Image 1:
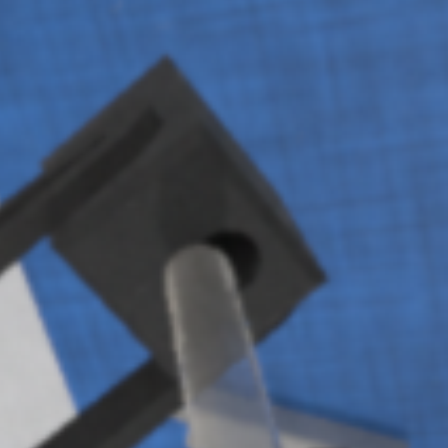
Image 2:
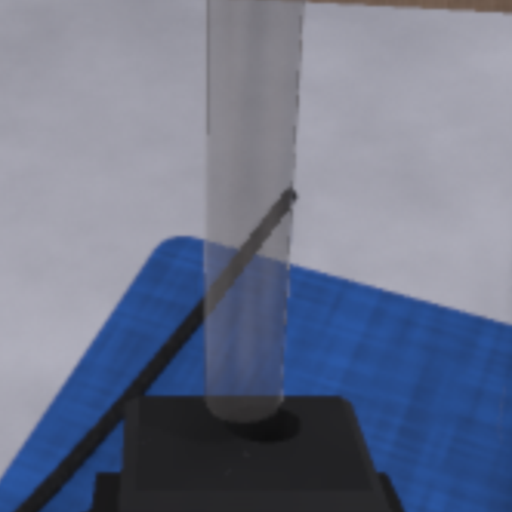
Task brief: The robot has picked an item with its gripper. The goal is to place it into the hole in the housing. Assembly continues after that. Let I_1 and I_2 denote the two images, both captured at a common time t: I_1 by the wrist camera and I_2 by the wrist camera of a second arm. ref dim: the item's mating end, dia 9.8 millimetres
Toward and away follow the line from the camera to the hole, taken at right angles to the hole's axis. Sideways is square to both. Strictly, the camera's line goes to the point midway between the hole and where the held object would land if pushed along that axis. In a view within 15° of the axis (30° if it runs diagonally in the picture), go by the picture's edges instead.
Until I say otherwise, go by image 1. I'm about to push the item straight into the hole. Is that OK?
Not yet. Swing the item's tail end 3° to the right, pivoting on its tip. Shift the item 0.47 cm to the right and 0.20 cm further from the camera. Then guide it straight in.
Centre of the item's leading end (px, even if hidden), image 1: (198, 275)
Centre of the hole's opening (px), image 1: (227, 262)
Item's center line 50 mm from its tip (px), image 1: (235, 442)
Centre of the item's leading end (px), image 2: (242, 404)
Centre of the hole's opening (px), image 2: (263, 423)
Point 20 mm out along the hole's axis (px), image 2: (273, 282)
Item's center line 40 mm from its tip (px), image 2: (252, 74)
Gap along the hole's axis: 0.49 cm
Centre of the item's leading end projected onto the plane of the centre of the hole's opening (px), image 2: (241, 437)
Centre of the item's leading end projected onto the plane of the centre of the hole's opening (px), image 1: (193, 263)
